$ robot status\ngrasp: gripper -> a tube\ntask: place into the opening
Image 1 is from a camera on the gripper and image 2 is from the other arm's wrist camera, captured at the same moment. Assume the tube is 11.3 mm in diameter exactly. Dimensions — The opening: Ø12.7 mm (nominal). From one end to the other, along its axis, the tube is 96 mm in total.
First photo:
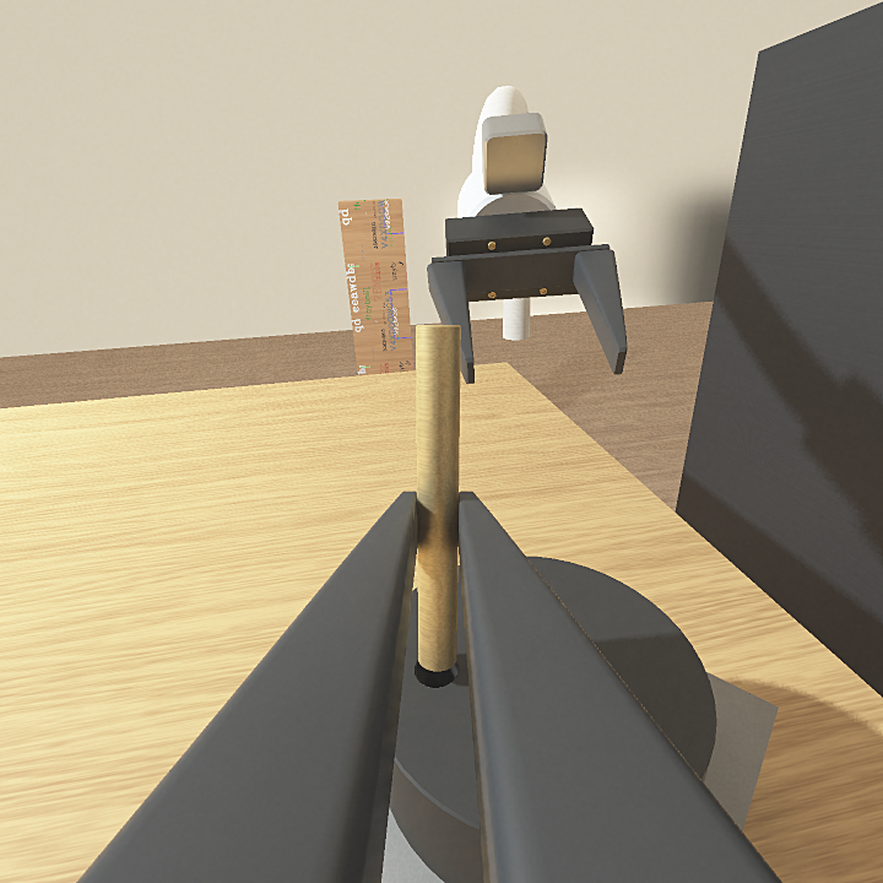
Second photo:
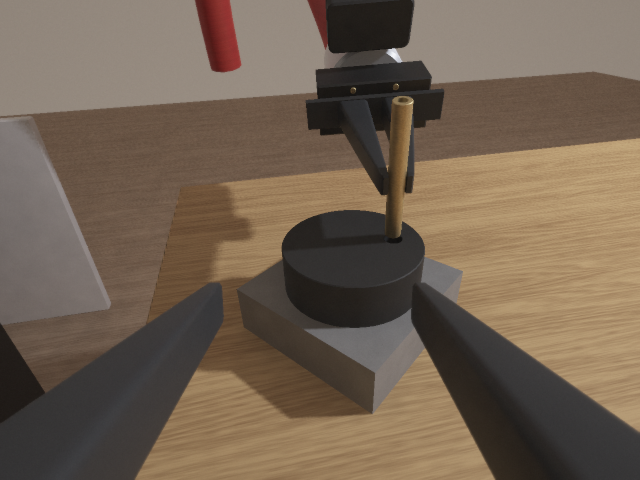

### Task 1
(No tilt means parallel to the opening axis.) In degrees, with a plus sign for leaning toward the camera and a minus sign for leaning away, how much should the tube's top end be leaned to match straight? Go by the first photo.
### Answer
+11°

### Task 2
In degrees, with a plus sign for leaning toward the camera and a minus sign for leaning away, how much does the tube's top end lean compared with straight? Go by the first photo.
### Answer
-11°

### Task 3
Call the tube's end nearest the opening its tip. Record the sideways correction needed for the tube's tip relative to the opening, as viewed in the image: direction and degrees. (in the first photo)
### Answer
Right, 3°

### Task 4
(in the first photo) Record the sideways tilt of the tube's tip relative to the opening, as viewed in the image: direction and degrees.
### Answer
Left, 3°

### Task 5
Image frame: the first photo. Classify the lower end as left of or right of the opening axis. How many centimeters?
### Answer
0.0 cm
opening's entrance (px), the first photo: (436, 668)
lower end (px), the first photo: (437, 658)
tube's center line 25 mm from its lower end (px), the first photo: (437, 581)
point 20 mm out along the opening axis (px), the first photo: (433, 617)
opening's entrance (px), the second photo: (392, 238)
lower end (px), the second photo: (392, 232)
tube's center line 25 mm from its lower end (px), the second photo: (394, 204)
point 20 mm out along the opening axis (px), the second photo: (395, 213)
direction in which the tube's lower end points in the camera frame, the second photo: [0.07, 0.72, 0.69]
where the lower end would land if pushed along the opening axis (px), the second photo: (392, 238)
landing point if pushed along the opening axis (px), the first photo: (438, 669)
